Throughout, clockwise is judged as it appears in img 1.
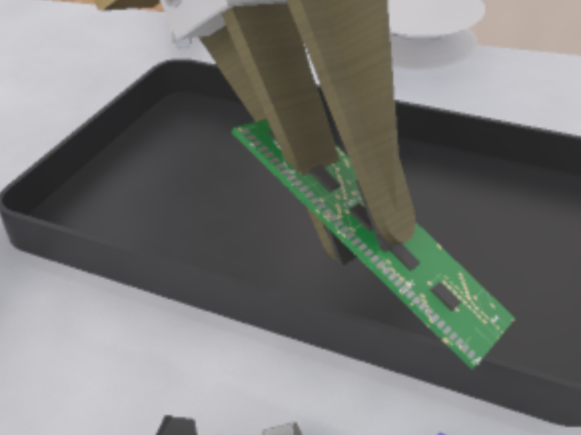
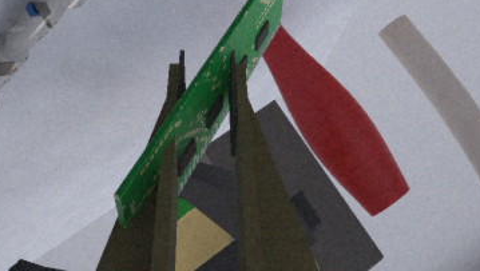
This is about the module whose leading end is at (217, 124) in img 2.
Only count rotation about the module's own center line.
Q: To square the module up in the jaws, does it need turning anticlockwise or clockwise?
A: Clockwise

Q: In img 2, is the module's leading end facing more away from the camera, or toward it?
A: Away
